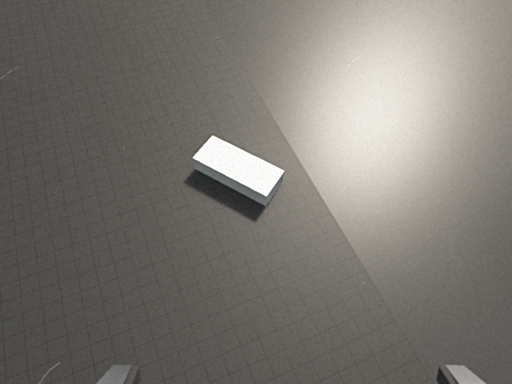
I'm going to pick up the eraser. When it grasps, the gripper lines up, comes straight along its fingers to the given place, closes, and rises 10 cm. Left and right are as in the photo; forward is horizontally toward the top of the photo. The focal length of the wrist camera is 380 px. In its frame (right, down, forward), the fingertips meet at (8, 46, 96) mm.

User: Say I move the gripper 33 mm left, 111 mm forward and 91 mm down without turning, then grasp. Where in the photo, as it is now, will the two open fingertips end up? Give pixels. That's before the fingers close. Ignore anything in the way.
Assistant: (152, 193) and (275, 194)

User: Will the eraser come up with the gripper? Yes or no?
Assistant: No

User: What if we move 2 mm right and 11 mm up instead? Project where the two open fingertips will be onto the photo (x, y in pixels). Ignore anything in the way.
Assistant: (136, 364) and (466, 365)

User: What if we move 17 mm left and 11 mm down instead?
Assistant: (88, 377) and (360, 378)

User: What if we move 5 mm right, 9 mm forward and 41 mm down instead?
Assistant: (185, 359) and (395, 360)
